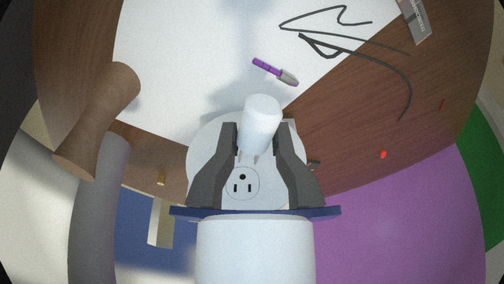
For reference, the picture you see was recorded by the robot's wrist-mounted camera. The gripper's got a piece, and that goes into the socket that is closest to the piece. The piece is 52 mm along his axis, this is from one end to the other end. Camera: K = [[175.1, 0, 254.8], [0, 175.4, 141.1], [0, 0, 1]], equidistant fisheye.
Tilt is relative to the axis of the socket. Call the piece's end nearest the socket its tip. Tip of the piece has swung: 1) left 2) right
1
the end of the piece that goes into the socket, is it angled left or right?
left
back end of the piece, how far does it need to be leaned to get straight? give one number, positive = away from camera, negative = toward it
-5°
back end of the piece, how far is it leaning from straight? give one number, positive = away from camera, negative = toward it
+5°
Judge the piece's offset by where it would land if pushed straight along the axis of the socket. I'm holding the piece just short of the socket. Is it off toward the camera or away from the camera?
It's off away from the camera.
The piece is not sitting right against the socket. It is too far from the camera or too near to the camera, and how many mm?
Too far from the camera, by 12.5 mm.
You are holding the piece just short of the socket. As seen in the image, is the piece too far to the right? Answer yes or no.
Yes
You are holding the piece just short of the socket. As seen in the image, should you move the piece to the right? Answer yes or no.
No
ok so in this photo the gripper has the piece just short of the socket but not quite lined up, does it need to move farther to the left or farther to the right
farther to the left
